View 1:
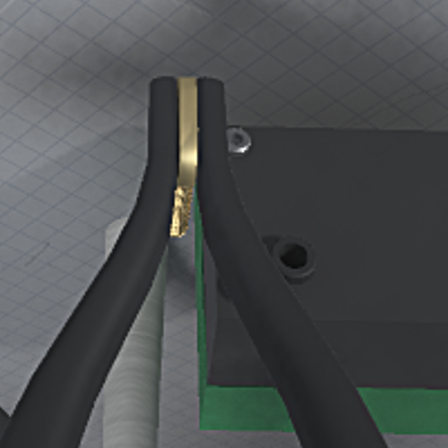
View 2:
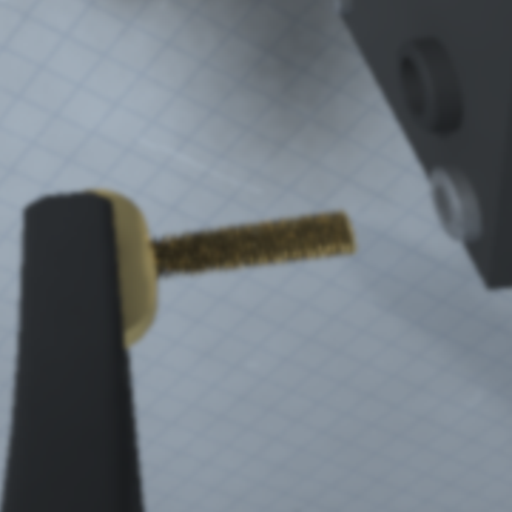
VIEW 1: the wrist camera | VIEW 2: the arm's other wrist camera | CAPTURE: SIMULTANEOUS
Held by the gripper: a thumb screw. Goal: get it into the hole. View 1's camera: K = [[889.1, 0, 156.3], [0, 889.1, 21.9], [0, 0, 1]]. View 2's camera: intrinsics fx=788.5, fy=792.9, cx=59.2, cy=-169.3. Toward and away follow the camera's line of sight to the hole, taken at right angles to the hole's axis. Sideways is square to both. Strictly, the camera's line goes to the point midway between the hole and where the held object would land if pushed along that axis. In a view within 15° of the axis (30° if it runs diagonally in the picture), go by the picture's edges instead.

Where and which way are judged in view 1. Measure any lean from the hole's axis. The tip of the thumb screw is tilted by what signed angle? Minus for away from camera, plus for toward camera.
-3°
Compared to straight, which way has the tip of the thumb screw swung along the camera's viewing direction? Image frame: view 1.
Away from the camera
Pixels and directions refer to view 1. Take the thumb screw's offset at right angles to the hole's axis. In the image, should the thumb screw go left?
No
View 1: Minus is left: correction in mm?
23 mm
